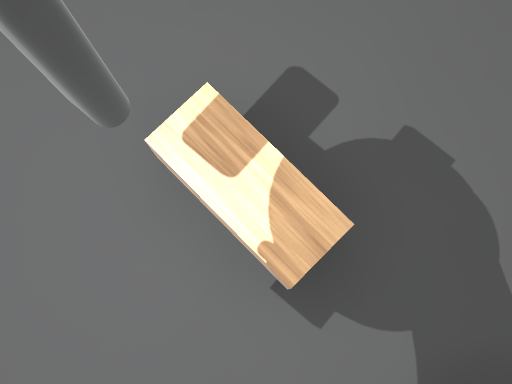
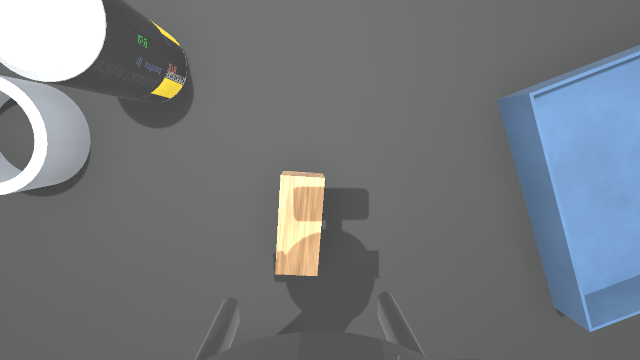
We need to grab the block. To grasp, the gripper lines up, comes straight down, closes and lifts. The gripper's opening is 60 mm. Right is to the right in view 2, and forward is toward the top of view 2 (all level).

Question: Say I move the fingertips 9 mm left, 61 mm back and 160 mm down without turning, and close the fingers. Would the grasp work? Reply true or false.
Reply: false
